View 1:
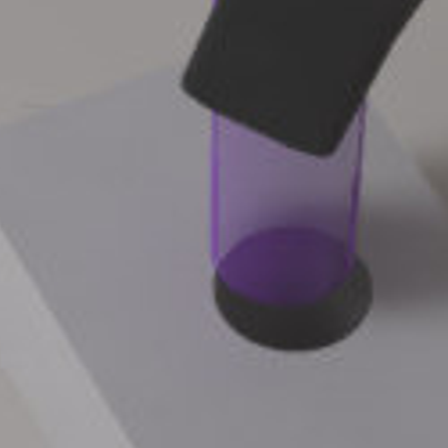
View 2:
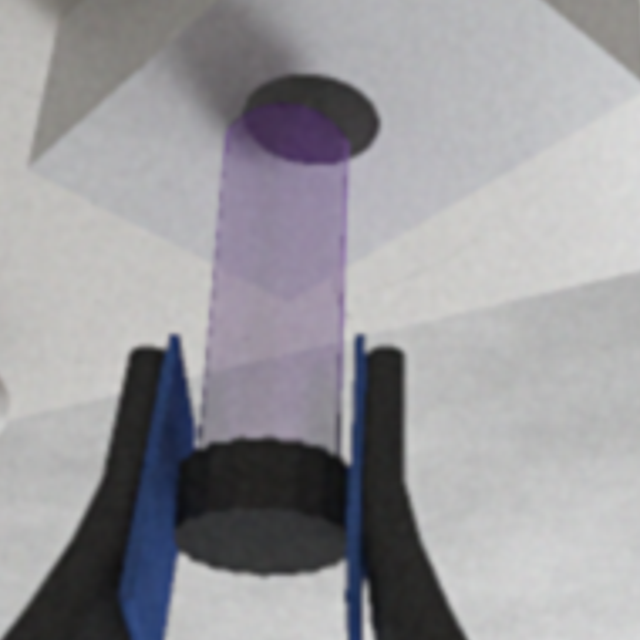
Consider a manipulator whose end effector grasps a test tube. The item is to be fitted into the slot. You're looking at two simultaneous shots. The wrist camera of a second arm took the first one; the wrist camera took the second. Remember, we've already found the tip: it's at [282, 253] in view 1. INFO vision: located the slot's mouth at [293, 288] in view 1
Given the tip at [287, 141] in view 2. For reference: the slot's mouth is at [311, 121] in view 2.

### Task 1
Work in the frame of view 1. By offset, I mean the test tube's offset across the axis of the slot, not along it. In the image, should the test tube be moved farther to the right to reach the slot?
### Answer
Yes
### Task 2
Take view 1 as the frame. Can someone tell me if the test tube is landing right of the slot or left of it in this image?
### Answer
It's landing left of it.
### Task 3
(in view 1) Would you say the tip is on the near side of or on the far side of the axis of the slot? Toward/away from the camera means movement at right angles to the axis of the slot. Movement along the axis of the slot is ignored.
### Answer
Far side
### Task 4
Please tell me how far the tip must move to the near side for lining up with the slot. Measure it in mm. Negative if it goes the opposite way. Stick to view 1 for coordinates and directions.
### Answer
3.4
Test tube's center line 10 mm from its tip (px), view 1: [285, 187]
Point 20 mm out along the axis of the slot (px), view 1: [301, 150]
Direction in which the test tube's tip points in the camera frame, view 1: [-0.04, 0.57, 0.82]
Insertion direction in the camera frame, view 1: [-0.05, 0.60, 0.80]
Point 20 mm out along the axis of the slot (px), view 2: [299, 267]
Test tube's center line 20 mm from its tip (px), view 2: [278, 286]
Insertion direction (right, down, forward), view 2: [0.03, -0.88, 0.47]
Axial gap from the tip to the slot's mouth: 1.2 mm
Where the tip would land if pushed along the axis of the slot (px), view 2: [287, 133]
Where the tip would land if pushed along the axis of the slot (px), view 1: [282, 261]
